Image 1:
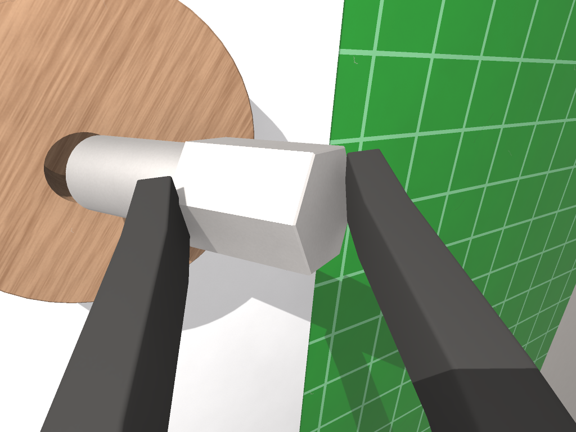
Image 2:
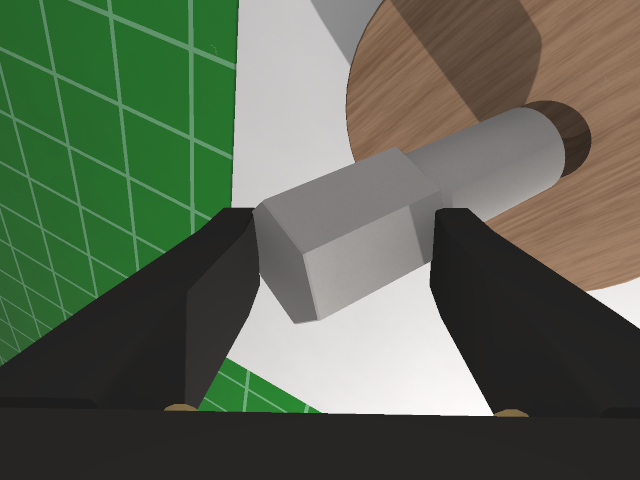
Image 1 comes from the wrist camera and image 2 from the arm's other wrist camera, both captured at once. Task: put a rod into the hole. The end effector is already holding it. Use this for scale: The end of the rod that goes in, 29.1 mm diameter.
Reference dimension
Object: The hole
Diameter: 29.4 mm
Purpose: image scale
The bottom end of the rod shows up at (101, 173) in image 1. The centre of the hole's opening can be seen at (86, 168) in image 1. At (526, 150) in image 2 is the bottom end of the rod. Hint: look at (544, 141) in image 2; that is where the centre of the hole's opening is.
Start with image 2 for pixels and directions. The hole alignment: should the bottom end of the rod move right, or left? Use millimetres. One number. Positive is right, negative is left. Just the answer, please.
3.9

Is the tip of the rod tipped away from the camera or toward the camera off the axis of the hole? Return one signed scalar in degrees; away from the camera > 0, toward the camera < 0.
-8

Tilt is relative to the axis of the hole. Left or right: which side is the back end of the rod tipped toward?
Left

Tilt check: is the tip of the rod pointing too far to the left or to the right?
right
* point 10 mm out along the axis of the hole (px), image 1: (91, 176)
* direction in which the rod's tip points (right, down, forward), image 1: [-0.86, -0.15, 0.49]
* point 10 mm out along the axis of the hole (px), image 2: (538, 154)
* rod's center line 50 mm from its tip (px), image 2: (412, 203)
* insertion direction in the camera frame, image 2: [0.48, -0.54, 0.69]
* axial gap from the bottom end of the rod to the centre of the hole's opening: 9.5 mm
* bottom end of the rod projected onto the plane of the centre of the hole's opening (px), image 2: (532, 138)
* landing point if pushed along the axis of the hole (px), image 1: (96, 166)

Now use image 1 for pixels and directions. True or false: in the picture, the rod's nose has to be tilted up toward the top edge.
True

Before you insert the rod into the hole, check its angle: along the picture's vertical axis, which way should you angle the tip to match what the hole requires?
Up

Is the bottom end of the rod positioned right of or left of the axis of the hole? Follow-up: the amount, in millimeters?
right, 3.9 mm

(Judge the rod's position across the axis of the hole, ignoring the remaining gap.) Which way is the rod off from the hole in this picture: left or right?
right
